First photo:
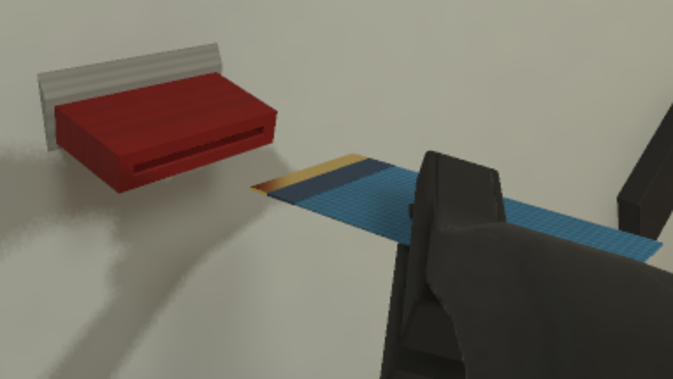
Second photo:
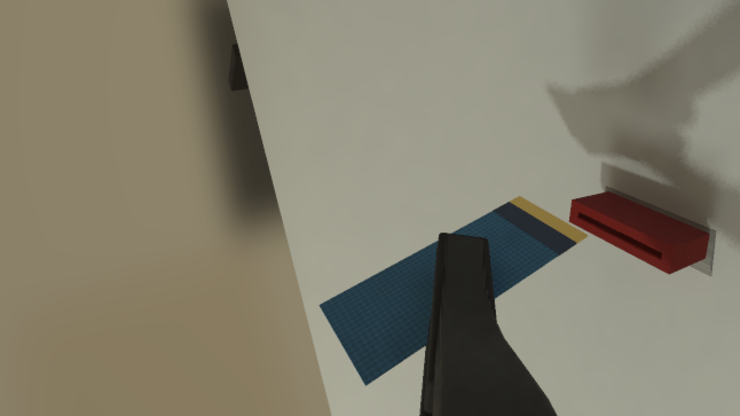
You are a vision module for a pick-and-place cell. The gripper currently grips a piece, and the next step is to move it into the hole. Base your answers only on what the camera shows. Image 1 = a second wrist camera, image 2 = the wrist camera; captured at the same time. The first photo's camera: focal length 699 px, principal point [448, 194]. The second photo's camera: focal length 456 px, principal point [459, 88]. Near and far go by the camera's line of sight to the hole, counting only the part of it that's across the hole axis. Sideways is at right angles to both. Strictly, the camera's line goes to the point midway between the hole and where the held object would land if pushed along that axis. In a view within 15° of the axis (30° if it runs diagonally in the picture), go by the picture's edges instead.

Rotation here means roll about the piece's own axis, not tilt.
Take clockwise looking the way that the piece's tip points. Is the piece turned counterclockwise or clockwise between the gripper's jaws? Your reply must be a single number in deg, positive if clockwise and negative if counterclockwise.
-5
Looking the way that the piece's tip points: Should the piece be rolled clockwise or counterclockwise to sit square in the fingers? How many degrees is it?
clockwise, 5 deg
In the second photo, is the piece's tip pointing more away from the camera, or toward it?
away
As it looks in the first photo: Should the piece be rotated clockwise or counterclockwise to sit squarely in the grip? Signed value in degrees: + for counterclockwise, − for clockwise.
-5
